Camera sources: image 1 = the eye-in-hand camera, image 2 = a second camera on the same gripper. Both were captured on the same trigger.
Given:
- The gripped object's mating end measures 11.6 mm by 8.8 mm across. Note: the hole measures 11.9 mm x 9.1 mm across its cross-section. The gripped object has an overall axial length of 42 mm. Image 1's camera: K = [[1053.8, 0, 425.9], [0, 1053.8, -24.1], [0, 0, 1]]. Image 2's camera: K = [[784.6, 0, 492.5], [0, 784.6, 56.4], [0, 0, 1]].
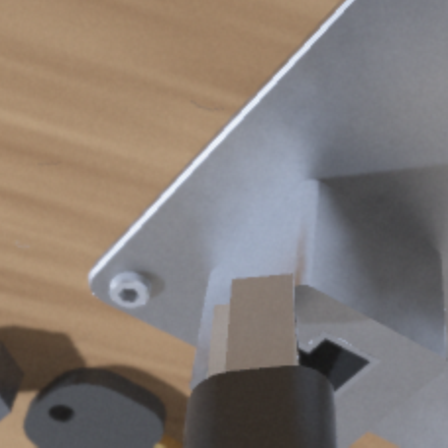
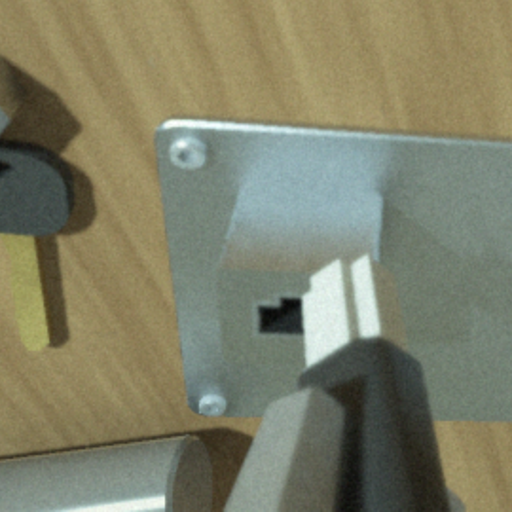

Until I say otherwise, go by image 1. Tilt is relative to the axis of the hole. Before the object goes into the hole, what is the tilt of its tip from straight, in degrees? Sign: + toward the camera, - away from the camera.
-10°

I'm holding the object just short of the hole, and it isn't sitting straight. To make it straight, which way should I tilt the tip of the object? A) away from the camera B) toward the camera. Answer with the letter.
B

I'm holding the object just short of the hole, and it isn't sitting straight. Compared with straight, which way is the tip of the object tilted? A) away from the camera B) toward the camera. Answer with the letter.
A

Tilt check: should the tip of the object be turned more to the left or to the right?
right

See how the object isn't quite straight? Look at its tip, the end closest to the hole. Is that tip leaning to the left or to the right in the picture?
Left

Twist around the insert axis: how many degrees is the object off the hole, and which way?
40°, counterclockwise

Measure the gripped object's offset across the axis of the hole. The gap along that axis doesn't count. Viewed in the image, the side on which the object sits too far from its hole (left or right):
Left

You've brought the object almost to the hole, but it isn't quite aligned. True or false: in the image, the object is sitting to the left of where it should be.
True

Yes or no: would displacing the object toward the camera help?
No
